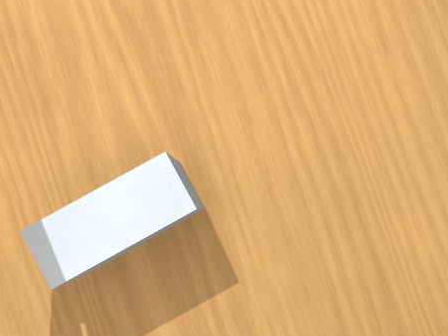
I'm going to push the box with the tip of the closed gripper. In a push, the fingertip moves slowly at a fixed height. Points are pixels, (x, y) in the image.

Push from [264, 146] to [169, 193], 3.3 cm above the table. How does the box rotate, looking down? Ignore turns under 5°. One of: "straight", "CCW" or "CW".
straight
